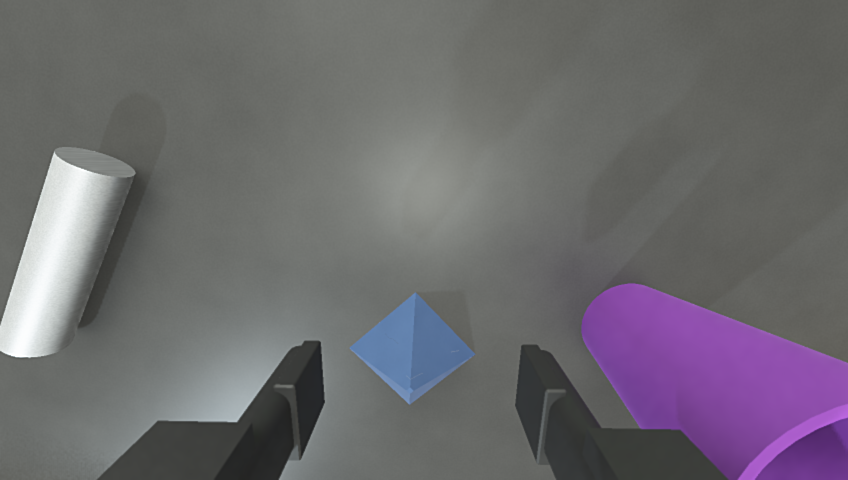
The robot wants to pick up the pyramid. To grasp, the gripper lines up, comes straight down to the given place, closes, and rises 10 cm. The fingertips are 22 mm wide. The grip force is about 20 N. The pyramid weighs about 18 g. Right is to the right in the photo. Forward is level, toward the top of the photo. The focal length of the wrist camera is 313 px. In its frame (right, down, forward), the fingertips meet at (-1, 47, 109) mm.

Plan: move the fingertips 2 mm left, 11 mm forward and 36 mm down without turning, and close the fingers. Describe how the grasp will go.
It slips out of the fingers as they lift.

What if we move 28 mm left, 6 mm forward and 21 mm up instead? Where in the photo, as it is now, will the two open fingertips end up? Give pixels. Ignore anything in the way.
(198, 402) and (442, 406)

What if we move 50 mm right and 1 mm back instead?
(466, 374) and (659, 377)

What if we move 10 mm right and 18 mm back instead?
(353, 415) and (540, 418)

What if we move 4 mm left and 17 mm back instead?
(317, 414) and (504, 417)
